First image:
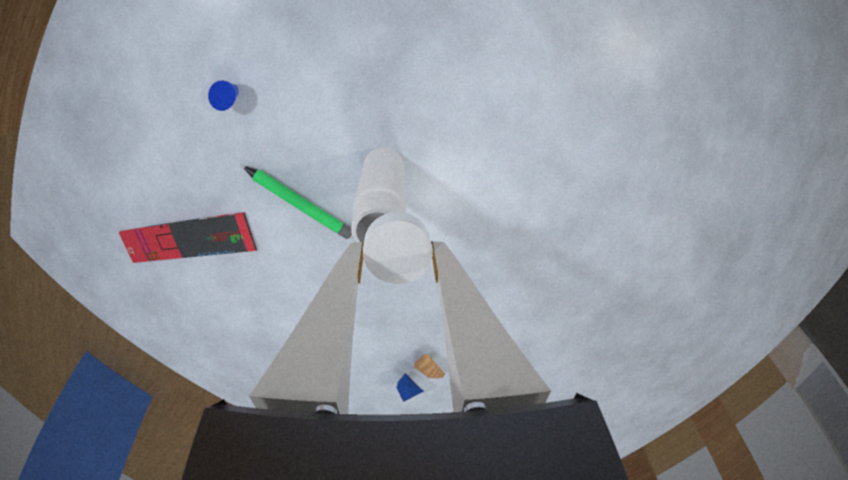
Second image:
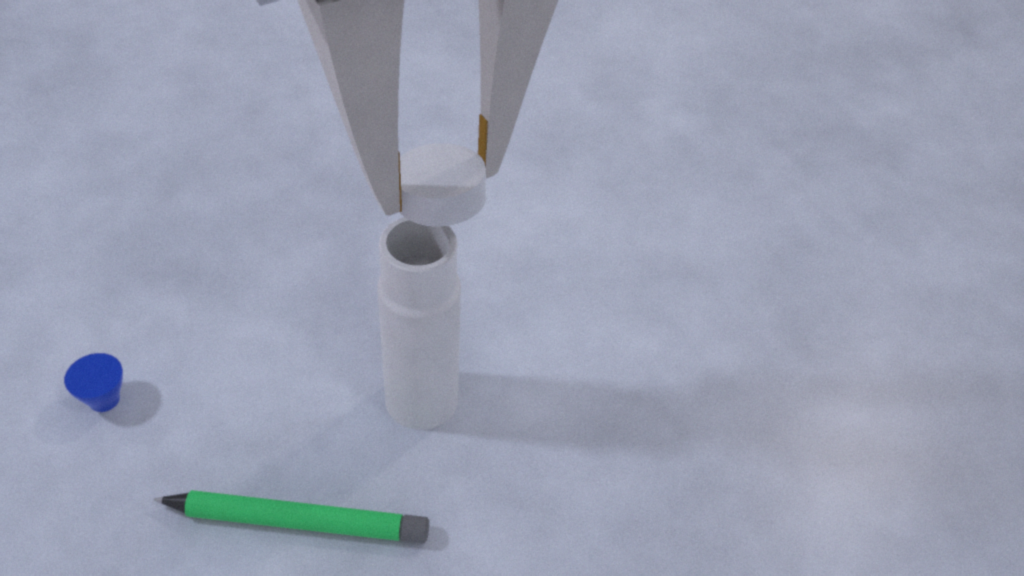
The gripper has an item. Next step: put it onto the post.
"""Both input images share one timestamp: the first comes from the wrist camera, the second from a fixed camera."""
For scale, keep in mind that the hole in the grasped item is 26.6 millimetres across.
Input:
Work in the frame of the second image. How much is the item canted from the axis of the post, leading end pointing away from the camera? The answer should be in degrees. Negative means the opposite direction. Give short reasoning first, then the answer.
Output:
If it were straight, the item would be seen about 46° from end-on
It's seen about 53° from end-on
Its back end leans 53 - 46 = 7° away from the camera, so its leading end points toward the camera
=> -7
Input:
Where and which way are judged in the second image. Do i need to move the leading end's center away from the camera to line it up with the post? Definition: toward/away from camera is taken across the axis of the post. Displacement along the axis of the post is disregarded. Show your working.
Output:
The second image: leading end at (440, 198), post at (418, 241)
The first image: leading end at (397, 242), post at (377, 231)
Let g be the gap along the axis, d the offset away from the second image's camera, and s the offset to the right in the second image
s ≈ 7.5 mm
In the second image it looks 14.0 mm out along the axis: 0.69 g + 0.73 d - 0.01 s = 14.0
In the first image it looks 4.2 mm out along the axis: 0.51 g - 0.8 d + 0.33 s = 4.2
Solving: g = 13.5 mm, d = 6.5 mm
=> no
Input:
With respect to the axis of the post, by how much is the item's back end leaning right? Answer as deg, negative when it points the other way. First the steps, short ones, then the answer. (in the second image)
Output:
Leading end at (440, 198)
10 mm back along its center line: (438, 173)
If it were straight, that would be at (440, 175)
The difference has a component of 1.9 px left
At about 3.16 px/mm, that's 1.9 / 3.16 = 0.6 mm
Its back end leans asin(0.6 / 10) = 3° that way, so its leading end points right
=> -3
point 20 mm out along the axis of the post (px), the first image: (375, 254)
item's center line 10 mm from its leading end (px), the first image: (397, 252)
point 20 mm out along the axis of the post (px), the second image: (417, 198)
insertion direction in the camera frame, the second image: [-0.06, 0.65, 0.76]
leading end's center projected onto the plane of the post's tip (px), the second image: (440, 227)
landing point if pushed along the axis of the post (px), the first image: (397, 227)
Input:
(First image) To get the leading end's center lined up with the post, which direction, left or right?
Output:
left
